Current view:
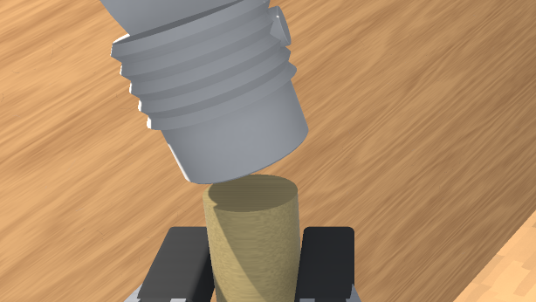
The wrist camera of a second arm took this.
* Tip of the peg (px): x=250, y=191
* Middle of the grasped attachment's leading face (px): x=247, y=151
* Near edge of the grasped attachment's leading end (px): x=249, y=175
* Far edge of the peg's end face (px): x=249, y=174
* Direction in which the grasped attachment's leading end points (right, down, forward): [0.29, 0.83, 0.48]
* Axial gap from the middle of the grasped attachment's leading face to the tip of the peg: 0.007 m
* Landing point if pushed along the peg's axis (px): x=250, y=191
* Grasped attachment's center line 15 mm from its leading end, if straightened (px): x=237, y=52
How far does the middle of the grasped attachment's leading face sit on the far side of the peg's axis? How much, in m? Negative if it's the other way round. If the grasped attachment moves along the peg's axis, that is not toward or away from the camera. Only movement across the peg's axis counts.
0.000
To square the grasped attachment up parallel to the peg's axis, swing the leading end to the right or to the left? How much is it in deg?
17° left
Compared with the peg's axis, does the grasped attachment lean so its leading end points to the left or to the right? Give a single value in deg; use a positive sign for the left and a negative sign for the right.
-17
